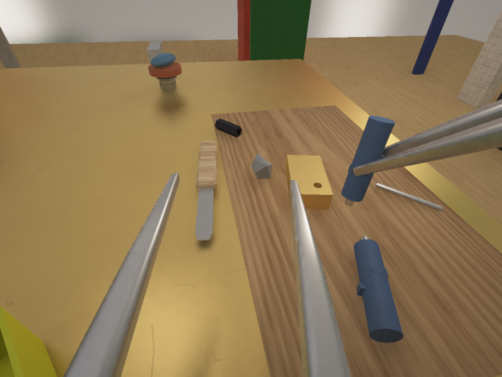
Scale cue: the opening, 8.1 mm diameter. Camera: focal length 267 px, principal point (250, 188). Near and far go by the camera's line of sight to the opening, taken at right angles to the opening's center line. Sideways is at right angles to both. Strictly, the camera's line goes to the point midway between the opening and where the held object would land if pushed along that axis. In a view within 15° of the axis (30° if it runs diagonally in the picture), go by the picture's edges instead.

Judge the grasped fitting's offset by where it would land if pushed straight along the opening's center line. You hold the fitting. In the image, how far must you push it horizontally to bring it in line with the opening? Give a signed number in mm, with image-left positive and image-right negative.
+29.7 mm

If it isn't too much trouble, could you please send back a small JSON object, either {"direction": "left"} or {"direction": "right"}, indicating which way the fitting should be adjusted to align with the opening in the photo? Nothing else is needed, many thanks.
{"direction": "left"}

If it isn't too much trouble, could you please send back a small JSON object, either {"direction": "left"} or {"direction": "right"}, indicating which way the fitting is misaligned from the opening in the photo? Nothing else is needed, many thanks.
{"direction": "right"}

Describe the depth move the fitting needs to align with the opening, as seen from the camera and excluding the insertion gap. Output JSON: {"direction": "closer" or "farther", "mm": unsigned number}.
{"direction": "farther", "mm": 15.4}

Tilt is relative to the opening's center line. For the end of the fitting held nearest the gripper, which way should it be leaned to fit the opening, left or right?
left

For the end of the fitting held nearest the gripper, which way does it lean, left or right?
right

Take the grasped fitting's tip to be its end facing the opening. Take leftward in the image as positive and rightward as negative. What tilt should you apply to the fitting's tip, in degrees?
-3°

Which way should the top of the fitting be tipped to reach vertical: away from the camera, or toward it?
toward
